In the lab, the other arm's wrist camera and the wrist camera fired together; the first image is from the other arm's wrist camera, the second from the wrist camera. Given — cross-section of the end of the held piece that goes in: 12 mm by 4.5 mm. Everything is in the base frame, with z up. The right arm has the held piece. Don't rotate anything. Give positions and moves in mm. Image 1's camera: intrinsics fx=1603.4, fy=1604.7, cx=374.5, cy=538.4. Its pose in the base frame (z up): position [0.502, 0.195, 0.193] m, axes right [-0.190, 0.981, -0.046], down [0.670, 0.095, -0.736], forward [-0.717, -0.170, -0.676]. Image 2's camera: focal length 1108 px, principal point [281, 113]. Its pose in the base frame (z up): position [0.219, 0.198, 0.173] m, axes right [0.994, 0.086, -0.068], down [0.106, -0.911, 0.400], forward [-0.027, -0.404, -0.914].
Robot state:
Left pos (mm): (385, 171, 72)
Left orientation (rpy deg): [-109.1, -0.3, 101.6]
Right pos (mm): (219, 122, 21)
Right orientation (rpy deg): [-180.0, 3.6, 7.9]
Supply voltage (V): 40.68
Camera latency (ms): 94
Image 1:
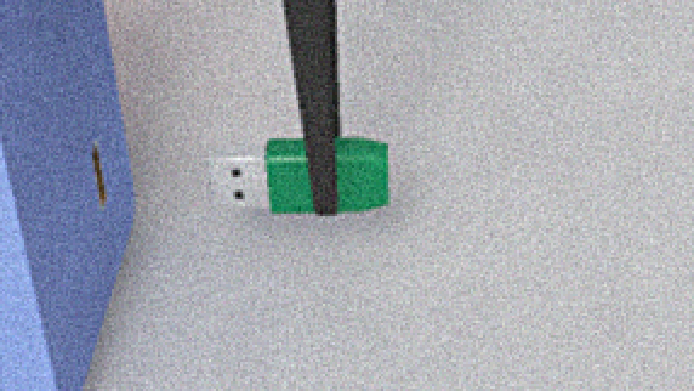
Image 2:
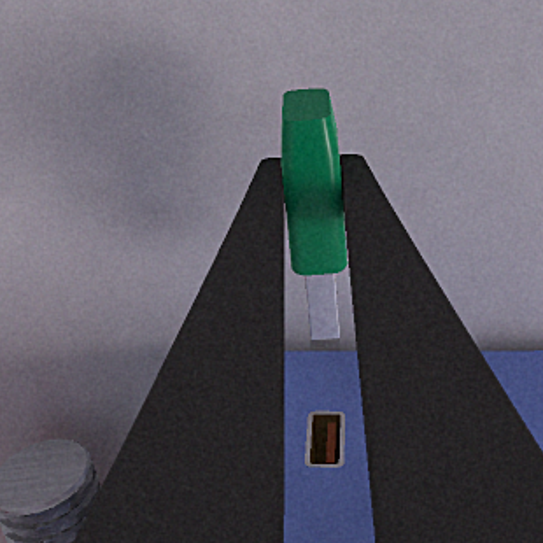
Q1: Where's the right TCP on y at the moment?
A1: 122
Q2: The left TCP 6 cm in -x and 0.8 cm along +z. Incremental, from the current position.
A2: (-60, 0, 8)
